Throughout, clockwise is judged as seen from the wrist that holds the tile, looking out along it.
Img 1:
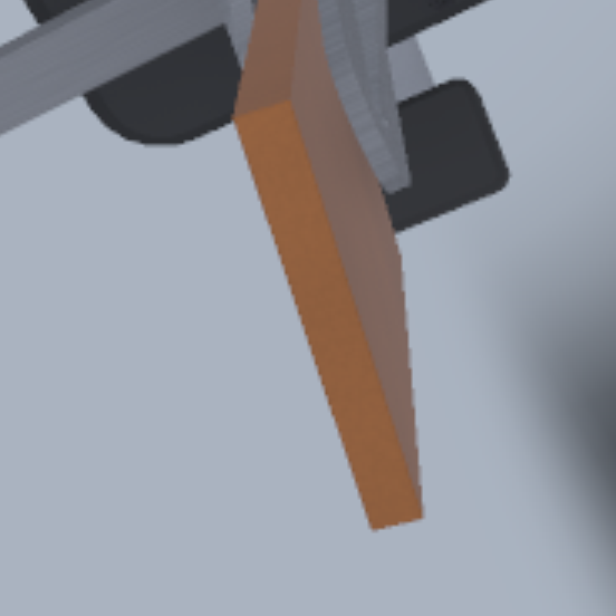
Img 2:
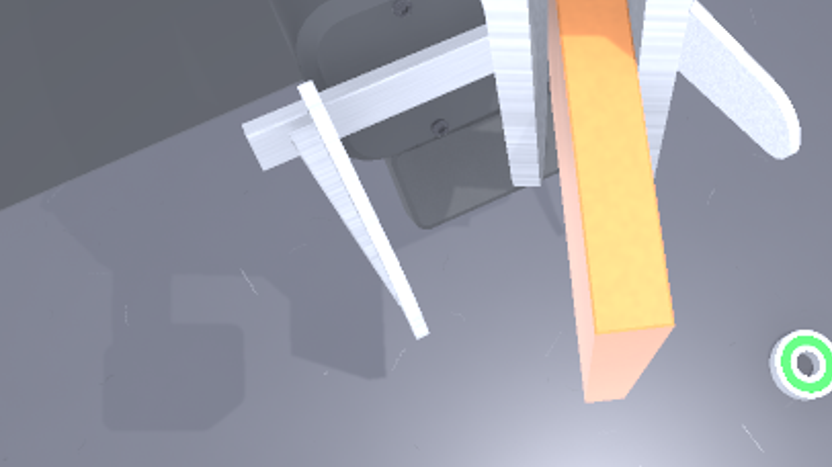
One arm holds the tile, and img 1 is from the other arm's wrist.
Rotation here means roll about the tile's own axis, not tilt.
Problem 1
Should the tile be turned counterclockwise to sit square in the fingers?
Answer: No
